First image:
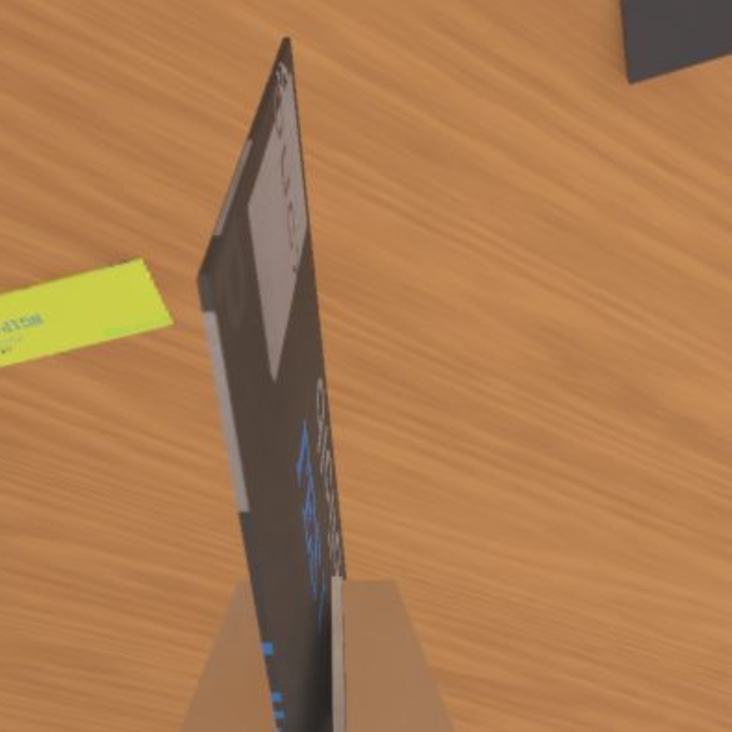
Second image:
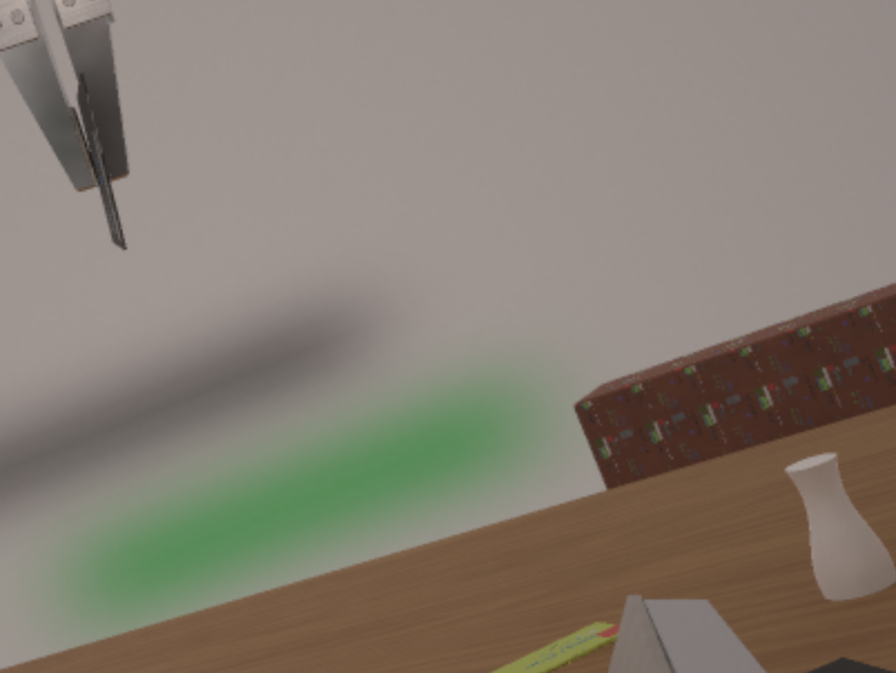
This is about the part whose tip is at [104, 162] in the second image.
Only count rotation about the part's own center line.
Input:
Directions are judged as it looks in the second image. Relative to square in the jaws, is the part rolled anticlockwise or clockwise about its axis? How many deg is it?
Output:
5° clockwise
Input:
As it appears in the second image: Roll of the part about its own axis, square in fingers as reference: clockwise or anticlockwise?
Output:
Clockwise
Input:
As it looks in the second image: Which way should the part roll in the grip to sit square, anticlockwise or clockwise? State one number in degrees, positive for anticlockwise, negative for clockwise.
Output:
+5
